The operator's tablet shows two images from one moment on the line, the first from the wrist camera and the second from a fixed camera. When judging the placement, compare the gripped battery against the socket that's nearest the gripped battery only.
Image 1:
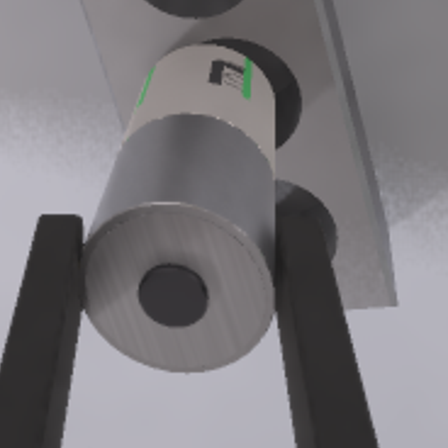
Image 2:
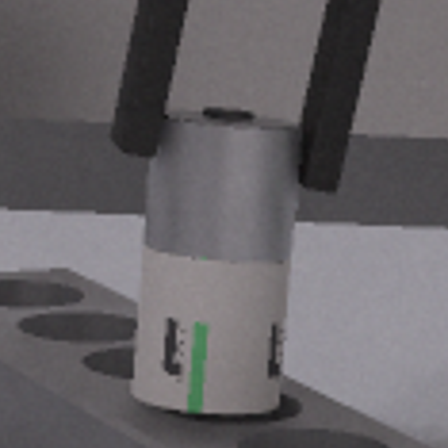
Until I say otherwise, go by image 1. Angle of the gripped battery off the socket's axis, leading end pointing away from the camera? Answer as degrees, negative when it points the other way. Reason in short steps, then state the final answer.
Leading end at [207, 106]
50 mm back along its center line: [173, 292]
If it were straight, that would be at [153, 307]
The difference has a component of 19.7 px nearer to the camera
At about 6.02 px/mm, that's 19.7 / 6.02 = 3.3 mm
Its tail end leans asin(3.3 / 50) = 4° that way, so its leading end points further from the camera
Answer: 4

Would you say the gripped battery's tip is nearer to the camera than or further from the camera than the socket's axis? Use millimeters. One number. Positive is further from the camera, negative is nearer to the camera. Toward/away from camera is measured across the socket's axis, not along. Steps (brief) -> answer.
Image 1: leading end at [207, 106], socket at [232, 100]
Image 2: leading end at [205, 400], socket at [229, 404]
Let g be the gap along the axis, d the offset away from image 1's camera, and s the offset to the right in image 1
s ≈ -4.3 mm
In image 1 it looks 2.2 mm out along the axis: 0.52 g + 0.85 d + 0.02 s = 2.2
In image 2 it looks 0.5 mm out along the axis: 0.97 g - 0.26 d + 0.01 s = 0.5
Solving: g = 1.1 mm, d = 2.0 mm
Answer: 2.0

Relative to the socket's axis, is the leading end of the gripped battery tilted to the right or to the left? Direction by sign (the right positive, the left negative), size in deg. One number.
-2

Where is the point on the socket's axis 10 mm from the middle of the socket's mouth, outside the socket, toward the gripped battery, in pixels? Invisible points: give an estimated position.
[226, 129]

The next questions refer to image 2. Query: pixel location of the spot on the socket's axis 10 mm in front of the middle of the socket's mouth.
[231, 349]

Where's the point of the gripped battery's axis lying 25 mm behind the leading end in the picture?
[216, 260]

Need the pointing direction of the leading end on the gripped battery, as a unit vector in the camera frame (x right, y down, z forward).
[-0.10, 0.97, 0.21]

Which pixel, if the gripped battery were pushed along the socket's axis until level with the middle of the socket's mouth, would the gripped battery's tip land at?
[205, 406]

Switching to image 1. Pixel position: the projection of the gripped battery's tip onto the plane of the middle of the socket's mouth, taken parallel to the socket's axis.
[208, 103]
